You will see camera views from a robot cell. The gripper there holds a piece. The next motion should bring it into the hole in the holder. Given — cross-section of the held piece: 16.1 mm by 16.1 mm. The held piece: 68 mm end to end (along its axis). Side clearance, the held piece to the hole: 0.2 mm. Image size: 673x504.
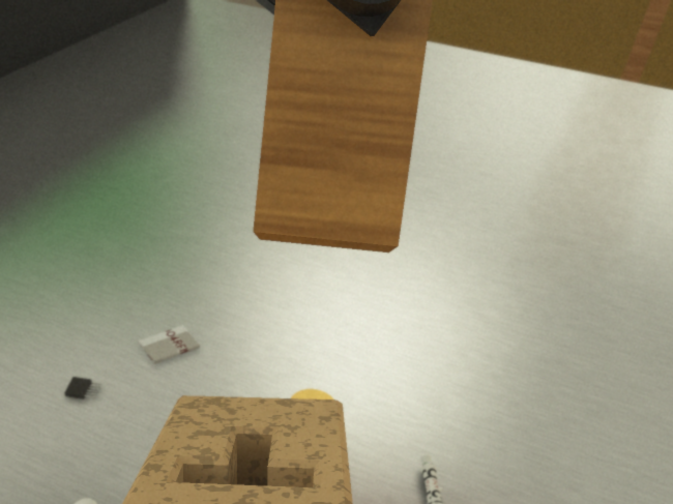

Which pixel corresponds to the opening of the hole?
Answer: (249, 453)
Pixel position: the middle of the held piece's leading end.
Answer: (321, 244)
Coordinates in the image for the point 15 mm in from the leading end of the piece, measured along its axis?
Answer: (336, 115)
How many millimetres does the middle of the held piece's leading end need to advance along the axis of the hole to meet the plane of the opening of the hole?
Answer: 26.1 mm
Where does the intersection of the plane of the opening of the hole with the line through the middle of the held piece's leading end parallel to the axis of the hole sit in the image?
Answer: (315, 442)
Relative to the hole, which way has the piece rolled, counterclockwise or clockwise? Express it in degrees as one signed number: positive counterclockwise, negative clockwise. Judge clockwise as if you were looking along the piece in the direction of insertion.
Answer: 2
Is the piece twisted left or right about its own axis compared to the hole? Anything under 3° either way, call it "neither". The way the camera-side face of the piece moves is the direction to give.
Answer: neither
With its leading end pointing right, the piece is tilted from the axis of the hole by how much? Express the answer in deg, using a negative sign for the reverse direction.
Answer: -5
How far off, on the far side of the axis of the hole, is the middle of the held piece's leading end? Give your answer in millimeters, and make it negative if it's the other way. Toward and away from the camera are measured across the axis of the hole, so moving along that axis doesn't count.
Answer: 3.9
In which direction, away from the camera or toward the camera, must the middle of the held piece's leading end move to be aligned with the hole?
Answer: Toward
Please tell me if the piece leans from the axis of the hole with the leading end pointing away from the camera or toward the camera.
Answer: Toward
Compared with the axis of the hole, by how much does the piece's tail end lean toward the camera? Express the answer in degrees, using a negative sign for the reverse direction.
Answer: -6
